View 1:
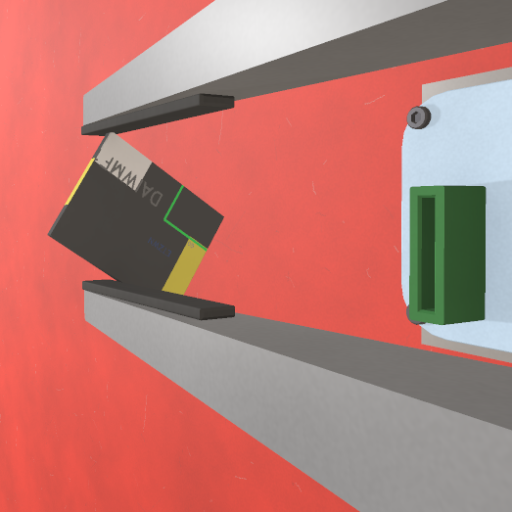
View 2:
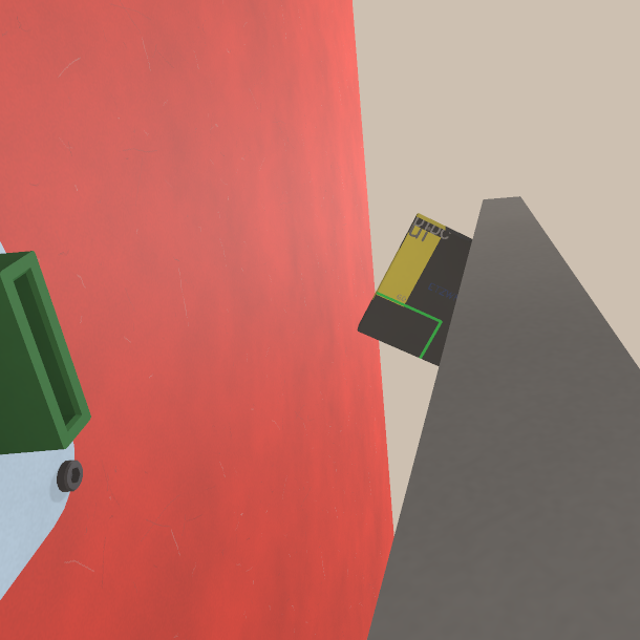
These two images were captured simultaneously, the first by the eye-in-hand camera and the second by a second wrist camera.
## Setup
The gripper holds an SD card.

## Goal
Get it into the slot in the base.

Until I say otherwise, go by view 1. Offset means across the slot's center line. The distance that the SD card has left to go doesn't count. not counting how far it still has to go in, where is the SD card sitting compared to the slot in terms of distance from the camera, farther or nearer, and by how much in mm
farther, 15.5 mm

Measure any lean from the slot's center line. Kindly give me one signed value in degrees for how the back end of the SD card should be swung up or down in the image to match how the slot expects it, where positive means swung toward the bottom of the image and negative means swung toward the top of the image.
+32.6°
